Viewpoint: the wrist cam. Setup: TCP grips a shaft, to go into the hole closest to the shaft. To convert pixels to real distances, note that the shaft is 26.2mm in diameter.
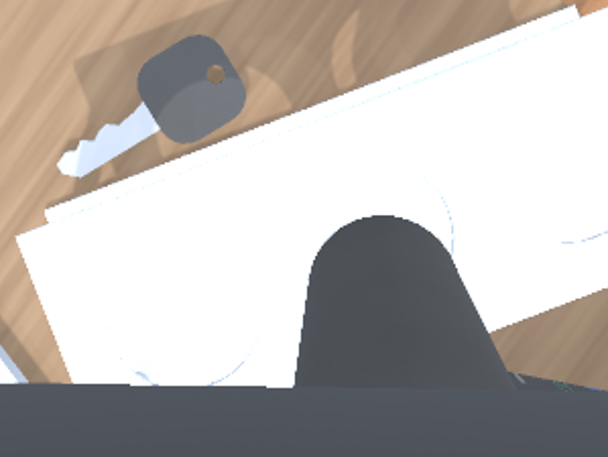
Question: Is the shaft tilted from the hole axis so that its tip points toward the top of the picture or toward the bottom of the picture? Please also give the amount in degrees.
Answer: Up, 1°
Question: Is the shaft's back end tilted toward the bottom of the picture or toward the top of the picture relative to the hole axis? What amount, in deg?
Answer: Down, 1°
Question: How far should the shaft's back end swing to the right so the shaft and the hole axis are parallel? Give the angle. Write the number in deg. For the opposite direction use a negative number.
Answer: 6
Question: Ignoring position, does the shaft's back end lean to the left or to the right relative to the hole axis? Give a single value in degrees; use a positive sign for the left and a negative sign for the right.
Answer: 6
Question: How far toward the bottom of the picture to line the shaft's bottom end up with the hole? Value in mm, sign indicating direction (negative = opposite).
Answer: -7.1
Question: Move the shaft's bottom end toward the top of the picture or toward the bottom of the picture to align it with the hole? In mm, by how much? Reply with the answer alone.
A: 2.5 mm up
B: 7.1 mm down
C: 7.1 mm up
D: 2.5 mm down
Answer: C
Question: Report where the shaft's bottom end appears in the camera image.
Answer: (383, 289)
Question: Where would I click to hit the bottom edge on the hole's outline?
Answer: (374, 317)
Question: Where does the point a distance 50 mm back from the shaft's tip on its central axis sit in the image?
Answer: (395, 366)
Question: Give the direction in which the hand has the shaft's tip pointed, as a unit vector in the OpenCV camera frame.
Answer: [0.12, -0.05, 0.99]
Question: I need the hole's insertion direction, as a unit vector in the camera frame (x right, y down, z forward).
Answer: [0.01, -0.03, 1.00]
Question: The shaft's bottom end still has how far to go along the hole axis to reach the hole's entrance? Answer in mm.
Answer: Unclear when looking along the axis: roughly 0 to 21 mm. A look from the side would help.
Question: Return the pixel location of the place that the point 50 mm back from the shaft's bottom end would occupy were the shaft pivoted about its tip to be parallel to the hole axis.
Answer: (438, 360)
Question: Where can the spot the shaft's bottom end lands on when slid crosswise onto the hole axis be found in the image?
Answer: (384, 248)
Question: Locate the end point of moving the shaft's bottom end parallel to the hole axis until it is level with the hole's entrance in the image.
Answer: (374, 277)
